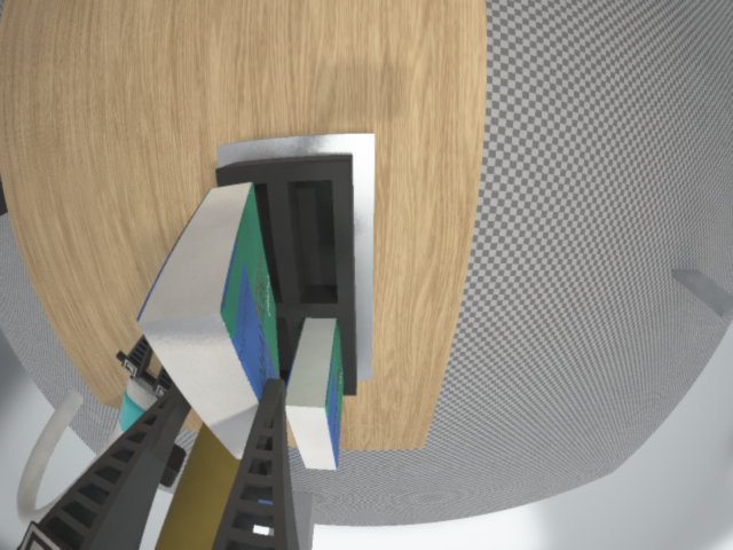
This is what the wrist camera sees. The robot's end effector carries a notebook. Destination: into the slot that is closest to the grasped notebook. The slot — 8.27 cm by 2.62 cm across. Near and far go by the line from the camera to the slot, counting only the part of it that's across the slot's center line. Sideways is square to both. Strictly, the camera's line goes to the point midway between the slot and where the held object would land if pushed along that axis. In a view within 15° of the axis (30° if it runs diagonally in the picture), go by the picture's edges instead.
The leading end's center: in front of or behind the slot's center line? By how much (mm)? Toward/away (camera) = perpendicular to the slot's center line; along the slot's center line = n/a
5.1 mm in front
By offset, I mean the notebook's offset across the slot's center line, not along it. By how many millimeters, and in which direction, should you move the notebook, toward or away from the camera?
5.1 mm away from the camera
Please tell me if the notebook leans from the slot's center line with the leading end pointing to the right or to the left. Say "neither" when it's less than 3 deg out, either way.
Left
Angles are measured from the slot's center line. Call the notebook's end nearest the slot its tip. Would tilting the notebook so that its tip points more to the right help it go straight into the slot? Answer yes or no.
yes
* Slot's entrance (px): (255, 248)
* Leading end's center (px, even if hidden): (244, 252)
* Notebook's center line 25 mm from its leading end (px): (240, 277)
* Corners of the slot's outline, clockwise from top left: (226, 186), (266, 183), (282, 303), (248, 302)
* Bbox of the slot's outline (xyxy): [226, 183, 282, 303]
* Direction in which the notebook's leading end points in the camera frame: [-0.27, -0.55, 0.79]
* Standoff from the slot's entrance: 20.0 mm
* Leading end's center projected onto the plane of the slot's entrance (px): (255, 239)
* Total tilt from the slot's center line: 17 deg
